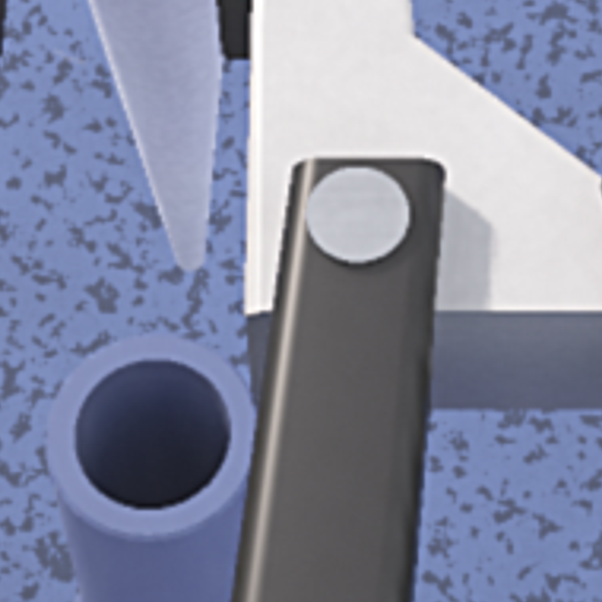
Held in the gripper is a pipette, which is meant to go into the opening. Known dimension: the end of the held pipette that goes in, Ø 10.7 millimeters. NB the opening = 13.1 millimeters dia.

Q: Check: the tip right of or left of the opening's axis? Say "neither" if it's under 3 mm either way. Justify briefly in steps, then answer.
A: Tip at (190, 257), opening at (152, 433)
Gap along the axis ≈ 29.1 mm
Pushed straight in, it lands at (207, 406)
Its miss has a component of 58.3 px right
Scale that way ≈ 12.09 px/mm
Offset = 58.3 / 12.09 = 4.8 mm
Answer: right
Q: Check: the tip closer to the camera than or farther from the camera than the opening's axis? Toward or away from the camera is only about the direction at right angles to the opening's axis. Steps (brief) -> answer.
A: Tip at (190, 257), opening at (152, 433)
Gap along the axis ≈ 29.1 mm
Pushed straight in, it lands at (207, 406)
Its miss has a component of 17.5 px farther from the camera
Scale that way ≈ 11.49 px/mm
Offset = 17.5 / 11.49 = 1.5 mm
Answer: farther
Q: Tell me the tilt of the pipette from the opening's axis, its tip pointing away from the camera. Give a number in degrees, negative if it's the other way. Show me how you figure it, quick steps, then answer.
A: If it were straight, the pipette would be seen about 25° from end-on
It's seen about 25° from end-on
Its top leans 25 - 25 = 0°
Answer: 0
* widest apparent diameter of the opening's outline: 159 px
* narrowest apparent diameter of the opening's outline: 149 px
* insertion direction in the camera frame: [0.00, 0.59, 0.81]
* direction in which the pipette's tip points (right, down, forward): [0.00, 0.59, 0.81]
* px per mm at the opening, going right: 12.1
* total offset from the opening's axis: 5.1 mm
